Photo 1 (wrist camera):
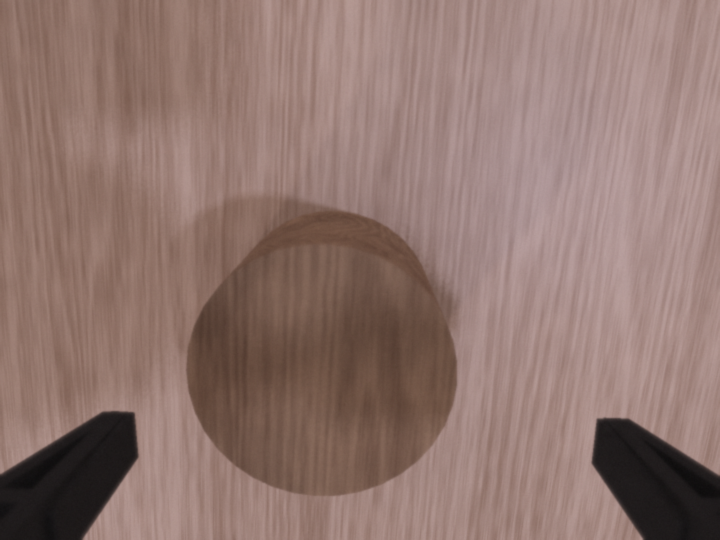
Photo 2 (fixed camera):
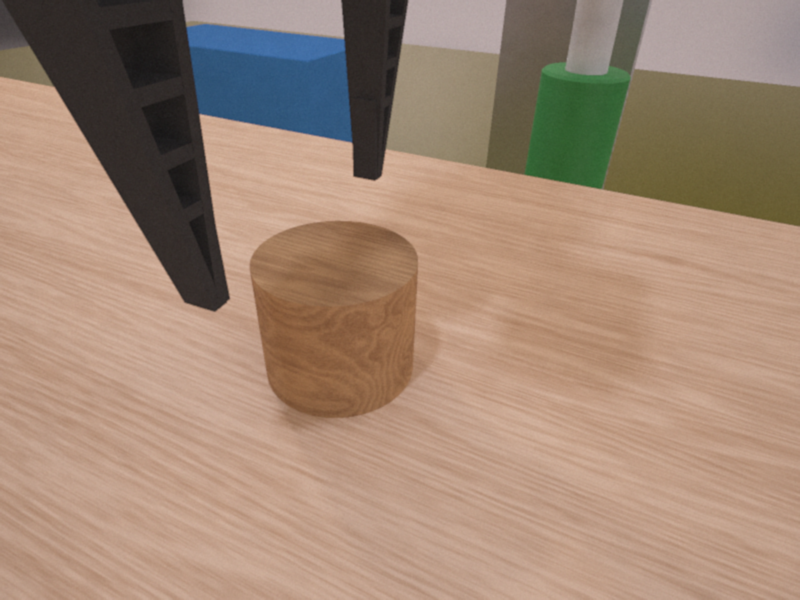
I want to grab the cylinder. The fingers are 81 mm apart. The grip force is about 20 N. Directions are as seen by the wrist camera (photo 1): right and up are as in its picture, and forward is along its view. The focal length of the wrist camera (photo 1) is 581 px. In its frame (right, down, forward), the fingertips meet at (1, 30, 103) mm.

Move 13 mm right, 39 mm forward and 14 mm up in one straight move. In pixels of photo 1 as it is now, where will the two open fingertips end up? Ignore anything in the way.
(251, 331) and (581, 335)

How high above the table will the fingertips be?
19 mm

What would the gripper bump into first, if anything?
The cylinder
